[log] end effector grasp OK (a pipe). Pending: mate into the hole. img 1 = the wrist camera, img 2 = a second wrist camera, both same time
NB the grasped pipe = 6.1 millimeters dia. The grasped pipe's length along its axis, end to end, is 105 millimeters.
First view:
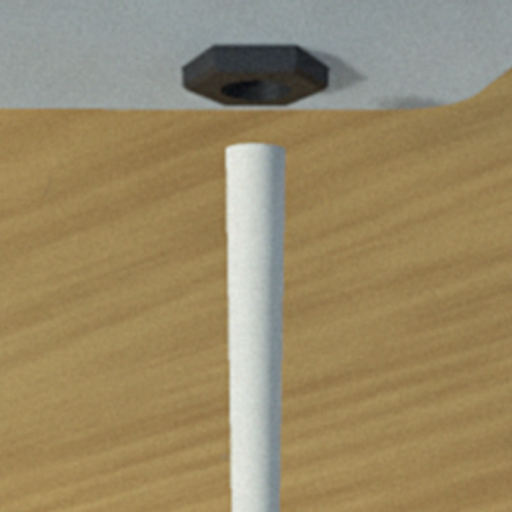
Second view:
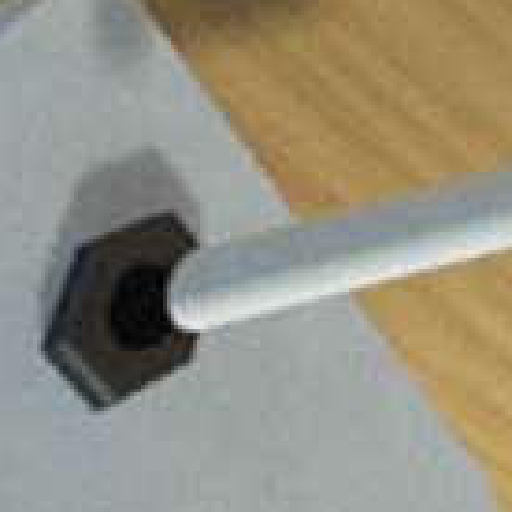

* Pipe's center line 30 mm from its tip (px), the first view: (256, 429)
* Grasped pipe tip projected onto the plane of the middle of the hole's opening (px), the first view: (256, 90)
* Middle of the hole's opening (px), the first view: (255, 90)
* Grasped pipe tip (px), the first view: (256, 149)
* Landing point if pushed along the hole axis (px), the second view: (147, 301)
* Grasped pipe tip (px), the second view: (201, 287)
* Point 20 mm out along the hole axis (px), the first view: (255, 298)
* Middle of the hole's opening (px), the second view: (148, 302)
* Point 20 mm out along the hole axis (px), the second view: (356, 246)
